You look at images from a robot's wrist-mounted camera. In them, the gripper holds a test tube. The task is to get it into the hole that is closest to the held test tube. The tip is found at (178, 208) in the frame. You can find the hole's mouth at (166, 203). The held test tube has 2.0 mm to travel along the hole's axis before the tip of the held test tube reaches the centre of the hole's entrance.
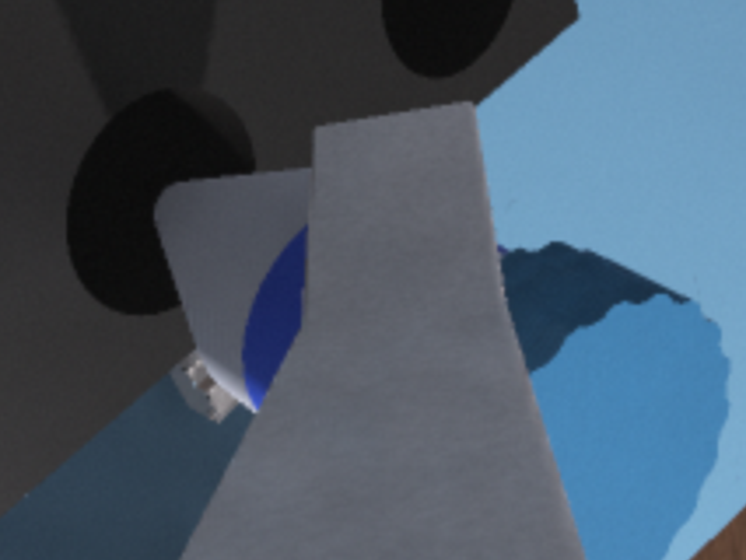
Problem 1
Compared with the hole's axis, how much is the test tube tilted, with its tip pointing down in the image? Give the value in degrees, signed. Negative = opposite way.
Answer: -5
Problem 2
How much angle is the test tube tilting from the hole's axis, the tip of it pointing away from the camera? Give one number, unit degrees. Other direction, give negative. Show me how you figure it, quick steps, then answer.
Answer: If it were straight, the test tube would be seen about 43° from end-on
It's seen about 39° from end-on
Its tail end leans 43 - 39 = 4° towards the camera, so its tip points away from the camera
Answer: 4
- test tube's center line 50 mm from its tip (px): (516, 423)
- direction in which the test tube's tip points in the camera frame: [-0.61, -0.35, 0.71]
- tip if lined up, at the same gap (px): (178, 208)
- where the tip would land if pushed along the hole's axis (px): (166, 203)
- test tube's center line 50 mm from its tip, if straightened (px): (563, 381)
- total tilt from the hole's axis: 7°
